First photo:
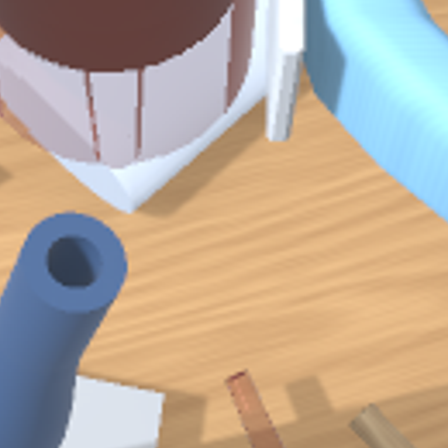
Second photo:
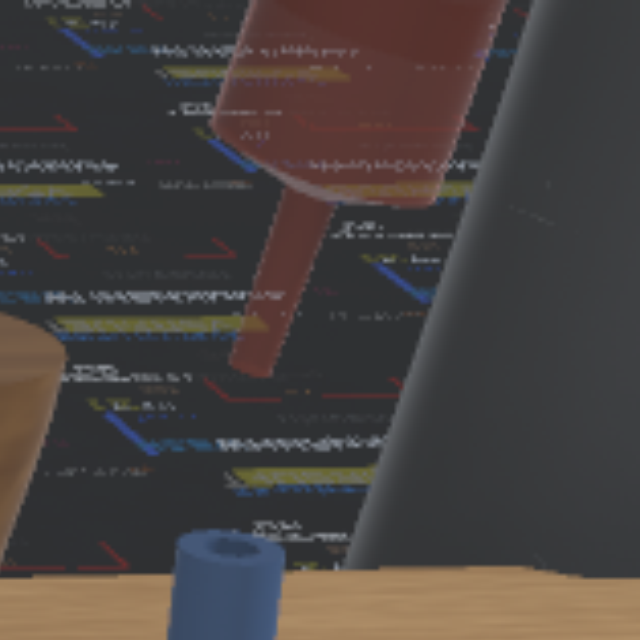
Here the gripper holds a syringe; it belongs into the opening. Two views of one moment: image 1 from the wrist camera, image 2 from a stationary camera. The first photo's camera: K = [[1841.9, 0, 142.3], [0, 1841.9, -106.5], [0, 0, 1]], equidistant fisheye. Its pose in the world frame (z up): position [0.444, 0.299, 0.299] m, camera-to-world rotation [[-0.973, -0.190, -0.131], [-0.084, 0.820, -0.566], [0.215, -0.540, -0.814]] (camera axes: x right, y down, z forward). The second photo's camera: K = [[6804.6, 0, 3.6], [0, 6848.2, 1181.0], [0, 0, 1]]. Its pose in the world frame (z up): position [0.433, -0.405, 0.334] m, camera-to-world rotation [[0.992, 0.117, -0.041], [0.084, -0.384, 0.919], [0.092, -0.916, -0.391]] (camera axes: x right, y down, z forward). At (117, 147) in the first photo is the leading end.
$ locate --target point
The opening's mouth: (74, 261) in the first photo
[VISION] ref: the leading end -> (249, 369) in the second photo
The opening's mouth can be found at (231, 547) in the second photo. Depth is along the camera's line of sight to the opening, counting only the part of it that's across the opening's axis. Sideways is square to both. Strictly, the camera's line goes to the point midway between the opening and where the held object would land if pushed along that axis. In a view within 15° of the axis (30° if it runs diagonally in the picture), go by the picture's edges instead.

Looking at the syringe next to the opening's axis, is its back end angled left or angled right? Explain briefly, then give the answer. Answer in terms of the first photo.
Leading end at (117, 147)
20 mm back along its center line: (112, 44)
If it were straight, that would be at (167, 43)
The difference has a component of 49.4 px left
At about 12.36 px/mm, that's 49.4 / 12.36 = 4.0 mm
Its back end leans asin(4.0 / 20) = 12° that way, so its leading end points right
Answer: Left
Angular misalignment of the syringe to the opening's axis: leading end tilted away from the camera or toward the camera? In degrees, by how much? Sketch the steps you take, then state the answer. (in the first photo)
Leading end at (117, 147)
20 mm back along its center line: (112, 44)
If it were straight, that would be at (167, 43)
The difference has a component of 21.6 px toward the camera
At about 10.57 px/mm, that's 21.6 / 10.57 = 2.0 mm
Its back end leans asin(2.0 / 20) = 6° that way, so its leading end points away from the camera
Answer: 6° away
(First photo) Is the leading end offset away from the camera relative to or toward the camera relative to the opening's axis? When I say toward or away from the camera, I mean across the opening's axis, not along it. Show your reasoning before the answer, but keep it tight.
The first photo: leading end at (117, 147), opening at (74, 261)
The second photo: leading end at (249, 369), opening at (231, 547)
Let g be the gap along the axis, d the offset away from the first photo's camera, and s the offset to the right in the first photo
s ≈ -1.1 mm
In the first photo it looks 11.0 mm out along the axis: 0.41 g + 0.91 d + 0.01 s = 11.0
In the second photo it looks 17.0 mm out along the axis: 0.95 g - 0.28 d + 0.1 s = 17.0
Solving: g = 19.0 mm, d = 3.5 mm
Answer: Away
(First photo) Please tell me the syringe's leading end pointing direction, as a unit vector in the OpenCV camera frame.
[0.01, 0.54, 0.84]
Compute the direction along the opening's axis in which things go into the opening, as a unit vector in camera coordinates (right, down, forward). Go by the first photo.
[-0.22, 0.54, 0.81]
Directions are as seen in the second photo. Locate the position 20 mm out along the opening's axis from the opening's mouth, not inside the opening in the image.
(253, 347)
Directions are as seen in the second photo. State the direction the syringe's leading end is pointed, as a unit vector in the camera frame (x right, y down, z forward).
[-0.31, 0.88, 0.36]
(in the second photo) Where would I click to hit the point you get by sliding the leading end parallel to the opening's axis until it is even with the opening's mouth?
(228, 558)
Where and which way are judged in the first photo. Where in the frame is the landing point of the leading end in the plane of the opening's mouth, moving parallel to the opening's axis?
(78, 228)
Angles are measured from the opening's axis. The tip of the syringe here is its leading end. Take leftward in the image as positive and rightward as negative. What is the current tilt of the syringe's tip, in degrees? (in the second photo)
13°
